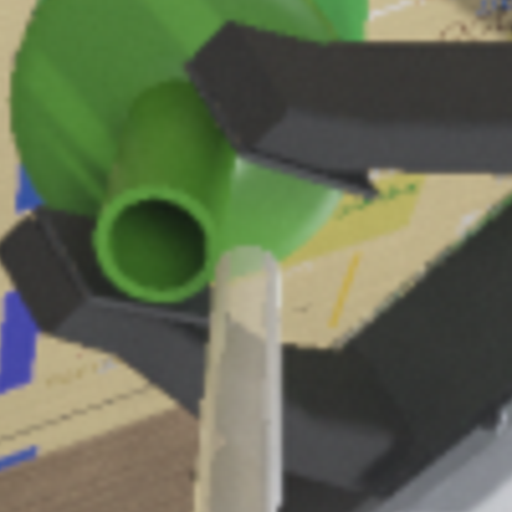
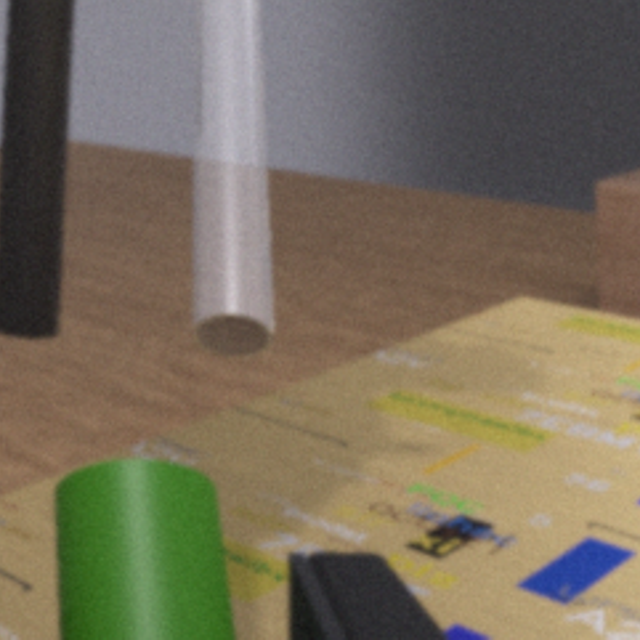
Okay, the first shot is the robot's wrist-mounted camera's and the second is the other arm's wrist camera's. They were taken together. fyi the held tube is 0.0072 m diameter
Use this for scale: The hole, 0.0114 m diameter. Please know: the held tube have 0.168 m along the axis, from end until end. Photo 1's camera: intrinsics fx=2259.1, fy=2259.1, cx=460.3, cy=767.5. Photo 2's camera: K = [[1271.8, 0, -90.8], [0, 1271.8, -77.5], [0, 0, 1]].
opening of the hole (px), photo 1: x=158, y=245
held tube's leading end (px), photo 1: x=247, y=277
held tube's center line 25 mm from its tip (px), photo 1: x=243, y=359
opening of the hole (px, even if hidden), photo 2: x=134, y=494
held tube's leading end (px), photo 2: x=232, y=336
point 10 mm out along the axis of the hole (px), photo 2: x=126, y=386
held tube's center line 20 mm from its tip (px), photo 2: x=229, y=165
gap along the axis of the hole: 12 mm
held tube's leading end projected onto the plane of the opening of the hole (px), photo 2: x=252, y=466
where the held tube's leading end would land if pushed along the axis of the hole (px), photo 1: x=254, y=229

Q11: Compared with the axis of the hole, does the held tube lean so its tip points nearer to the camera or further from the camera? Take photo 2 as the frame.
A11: nearer

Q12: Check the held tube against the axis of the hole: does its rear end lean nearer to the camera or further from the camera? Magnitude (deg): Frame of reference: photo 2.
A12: 4° further

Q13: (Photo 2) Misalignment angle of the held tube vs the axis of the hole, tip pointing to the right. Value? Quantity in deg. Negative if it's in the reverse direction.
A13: -7

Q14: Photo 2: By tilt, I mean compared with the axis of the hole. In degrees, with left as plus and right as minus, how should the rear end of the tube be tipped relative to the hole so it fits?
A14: +7°

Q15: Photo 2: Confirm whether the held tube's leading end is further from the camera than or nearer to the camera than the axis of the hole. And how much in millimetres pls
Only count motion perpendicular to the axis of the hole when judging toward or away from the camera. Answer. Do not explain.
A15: 5 mm nearer
